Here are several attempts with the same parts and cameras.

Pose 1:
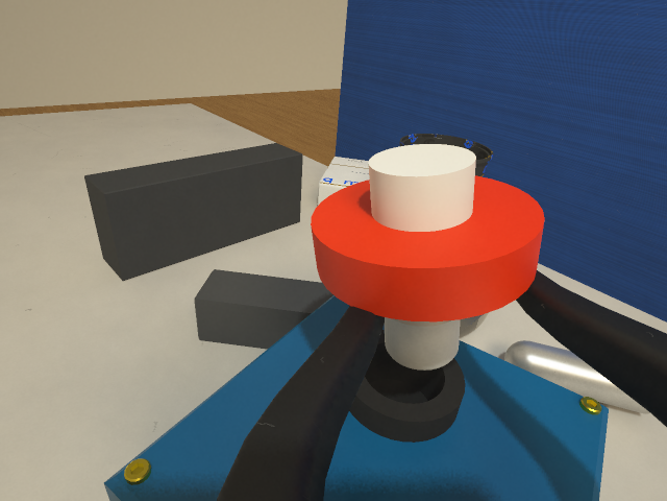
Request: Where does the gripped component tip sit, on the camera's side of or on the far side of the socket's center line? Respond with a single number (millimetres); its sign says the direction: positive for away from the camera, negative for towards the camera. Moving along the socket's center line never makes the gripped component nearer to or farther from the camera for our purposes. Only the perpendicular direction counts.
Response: +5.6
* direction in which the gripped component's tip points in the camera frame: [0.10, 0.87, 0.48]
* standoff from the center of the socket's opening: 6.1 mm

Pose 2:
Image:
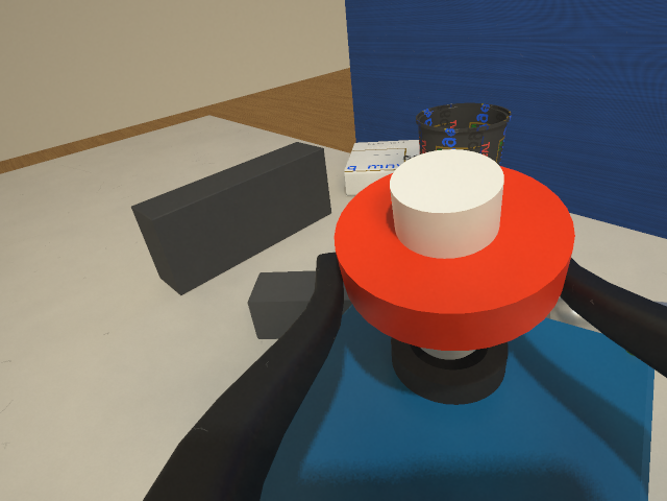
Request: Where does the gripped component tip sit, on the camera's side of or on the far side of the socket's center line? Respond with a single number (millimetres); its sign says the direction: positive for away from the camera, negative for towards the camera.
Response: -0.6
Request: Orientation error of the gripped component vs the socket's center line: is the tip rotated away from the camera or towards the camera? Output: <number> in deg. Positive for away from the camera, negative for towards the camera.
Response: +11
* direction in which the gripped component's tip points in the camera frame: [0.19, 0.72, 0.67]
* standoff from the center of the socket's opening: 4.3 mm

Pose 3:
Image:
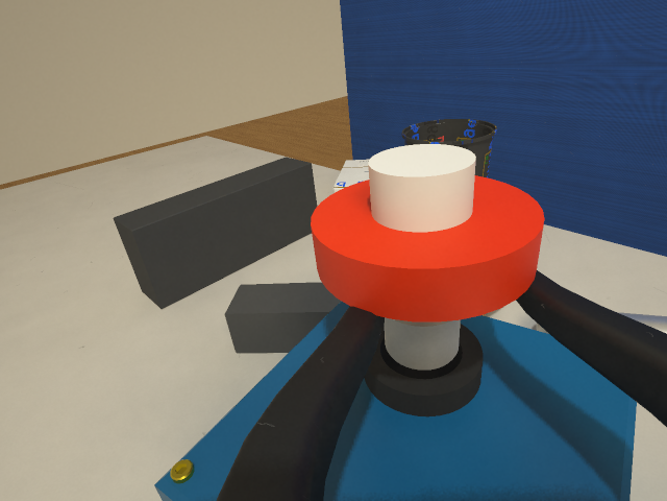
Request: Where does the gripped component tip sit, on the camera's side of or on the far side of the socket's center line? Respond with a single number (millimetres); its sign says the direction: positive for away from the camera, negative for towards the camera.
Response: -1.2
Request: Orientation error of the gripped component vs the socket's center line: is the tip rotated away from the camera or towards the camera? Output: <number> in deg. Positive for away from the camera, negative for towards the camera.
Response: 0
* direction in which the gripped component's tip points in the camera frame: [0.10, 0.87, 0.48]
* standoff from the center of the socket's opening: 2.6 mm

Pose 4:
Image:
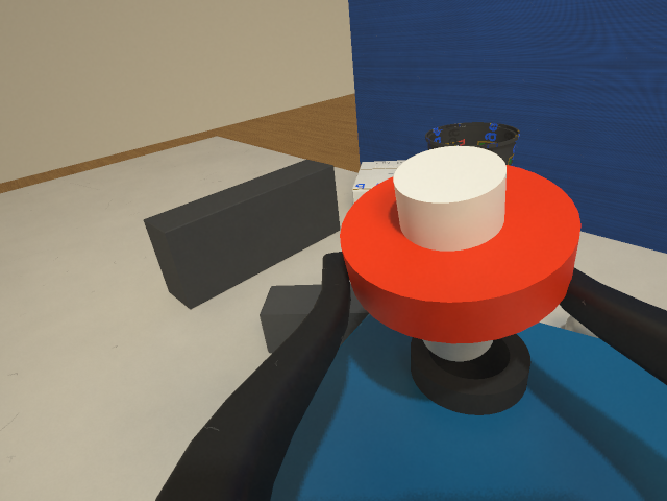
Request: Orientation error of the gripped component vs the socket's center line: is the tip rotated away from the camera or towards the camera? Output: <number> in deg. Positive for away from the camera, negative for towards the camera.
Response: +11
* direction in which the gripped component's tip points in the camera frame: [0.22, 0.76, 0.61]
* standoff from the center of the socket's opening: 6.6 mm
